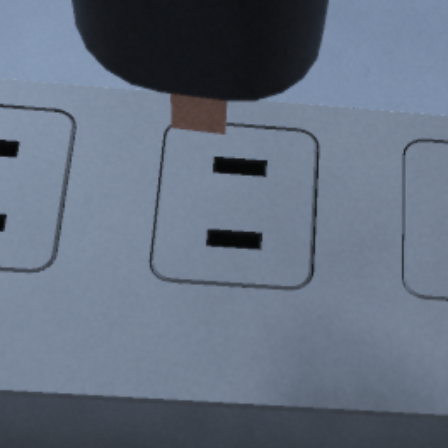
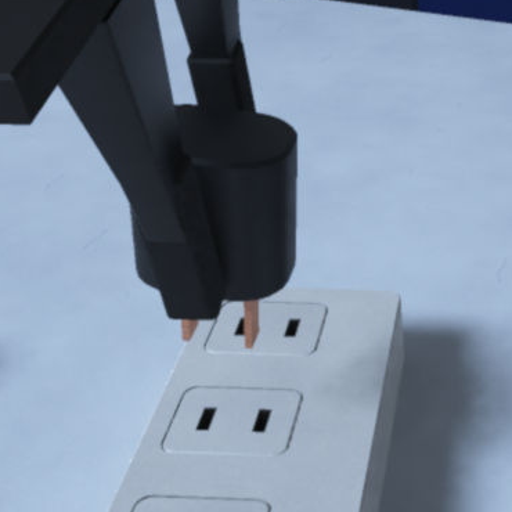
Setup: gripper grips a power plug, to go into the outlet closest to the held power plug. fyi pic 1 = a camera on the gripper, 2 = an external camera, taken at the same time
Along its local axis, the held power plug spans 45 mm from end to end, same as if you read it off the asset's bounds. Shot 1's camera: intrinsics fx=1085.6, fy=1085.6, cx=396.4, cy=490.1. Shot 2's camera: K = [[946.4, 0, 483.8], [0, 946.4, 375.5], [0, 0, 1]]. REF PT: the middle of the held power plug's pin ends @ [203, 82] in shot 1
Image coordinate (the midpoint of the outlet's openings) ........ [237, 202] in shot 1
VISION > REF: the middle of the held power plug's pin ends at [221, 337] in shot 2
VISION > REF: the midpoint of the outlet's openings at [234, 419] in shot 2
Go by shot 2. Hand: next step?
Tilt the power plug's upper end 8 degrees left, pivoting on its leading end. Shift the power plug 0.1 cm left and 0.4 cm away from the camera. Then push it straight in.
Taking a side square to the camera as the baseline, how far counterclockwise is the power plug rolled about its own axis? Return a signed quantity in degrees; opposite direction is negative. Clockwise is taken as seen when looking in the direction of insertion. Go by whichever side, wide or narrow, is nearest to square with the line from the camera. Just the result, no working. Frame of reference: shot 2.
-16
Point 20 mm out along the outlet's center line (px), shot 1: [233, 104]
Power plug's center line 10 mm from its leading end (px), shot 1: [203, 26]
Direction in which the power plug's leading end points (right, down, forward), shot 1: [-0.18, 0.27, 0.95]
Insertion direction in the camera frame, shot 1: [-0.11, 0.38, 0.92]
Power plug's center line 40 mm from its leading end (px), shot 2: [214, 155]
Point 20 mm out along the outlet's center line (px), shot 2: [219, 350]
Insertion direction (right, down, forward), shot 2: [-0.01, 0.77, 0.63]
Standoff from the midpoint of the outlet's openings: 2.6 cm
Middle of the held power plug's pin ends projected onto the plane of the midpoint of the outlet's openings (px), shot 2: [240, 429]
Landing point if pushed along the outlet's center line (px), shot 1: [213, 213]
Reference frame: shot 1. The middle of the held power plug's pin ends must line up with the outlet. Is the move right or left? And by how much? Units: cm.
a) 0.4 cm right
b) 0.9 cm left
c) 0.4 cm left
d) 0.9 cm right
a
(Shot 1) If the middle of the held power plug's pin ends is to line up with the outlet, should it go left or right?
Right
